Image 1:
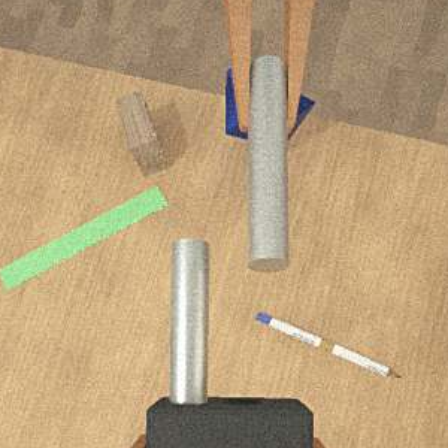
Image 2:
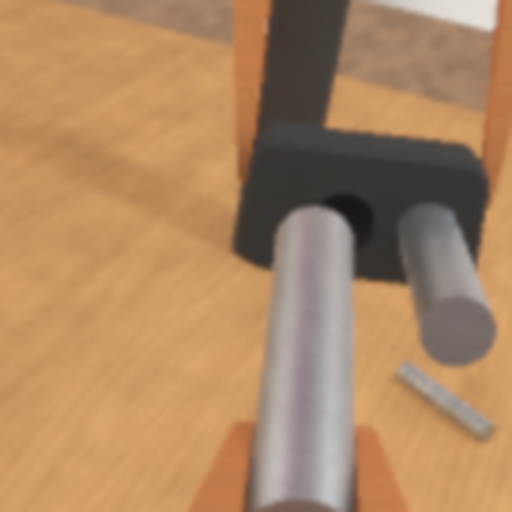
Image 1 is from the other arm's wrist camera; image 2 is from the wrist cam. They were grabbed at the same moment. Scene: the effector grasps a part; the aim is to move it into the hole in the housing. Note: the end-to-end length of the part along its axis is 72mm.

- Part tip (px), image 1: (268, 265)
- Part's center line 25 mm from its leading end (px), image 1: (268, 193)
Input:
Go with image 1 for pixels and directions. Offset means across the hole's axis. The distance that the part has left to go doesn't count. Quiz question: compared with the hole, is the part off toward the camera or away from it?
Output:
Toward it
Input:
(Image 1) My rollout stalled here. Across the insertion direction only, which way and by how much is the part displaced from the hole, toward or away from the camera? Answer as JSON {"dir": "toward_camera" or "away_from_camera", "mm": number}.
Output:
{"dir": "toward_camera", "mm": 10.1}
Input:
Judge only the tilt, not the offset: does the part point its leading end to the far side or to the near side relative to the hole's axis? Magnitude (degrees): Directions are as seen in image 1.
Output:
10.5° to the near side
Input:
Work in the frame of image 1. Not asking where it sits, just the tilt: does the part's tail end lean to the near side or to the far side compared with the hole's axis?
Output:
Far side
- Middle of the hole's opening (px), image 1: (242, 401)
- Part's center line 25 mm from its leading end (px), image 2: (310, 319)
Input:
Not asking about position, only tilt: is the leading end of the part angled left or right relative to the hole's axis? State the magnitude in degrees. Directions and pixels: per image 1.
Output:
0.9° right
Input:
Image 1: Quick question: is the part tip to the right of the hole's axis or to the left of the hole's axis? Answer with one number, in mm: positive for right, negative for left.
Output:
+7.8
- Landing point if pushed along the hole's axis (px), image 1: (266, 407)
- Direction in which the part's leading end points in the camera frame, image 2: [0.03, -0.44, 0.90]
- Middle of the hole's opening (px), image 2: (343, 223)
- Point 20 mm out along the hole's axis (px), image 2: (345, 253)
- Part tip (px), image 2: (314, 240)
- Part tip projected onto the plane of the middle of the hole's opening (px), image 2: (316, 174)
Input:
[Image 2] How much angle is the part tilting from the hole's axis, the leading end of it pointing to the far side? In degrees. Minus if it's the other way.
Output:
-10.4
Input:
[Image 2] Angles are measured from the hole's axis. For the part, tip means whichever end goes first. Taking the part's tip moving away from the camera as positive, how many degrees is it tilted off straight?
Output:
-10.4°
